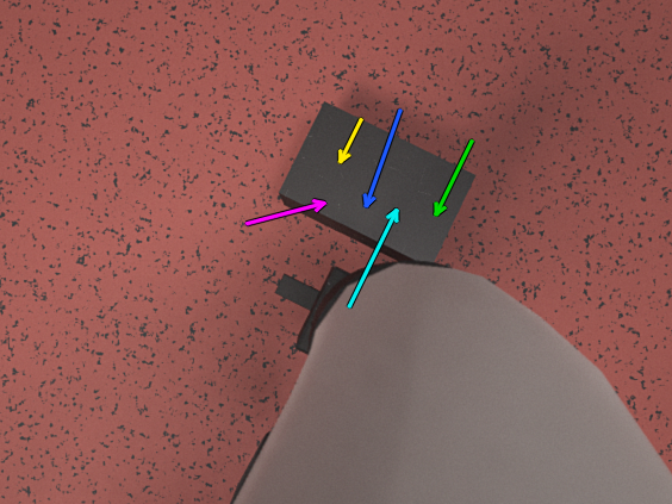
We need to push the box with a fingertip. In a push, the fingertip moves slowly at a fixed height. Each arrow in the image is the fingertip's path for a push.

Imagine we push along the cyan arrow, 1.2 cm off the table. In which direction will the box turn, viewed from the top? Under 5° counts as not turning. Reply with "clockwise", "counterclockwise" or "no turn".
counterclockwise
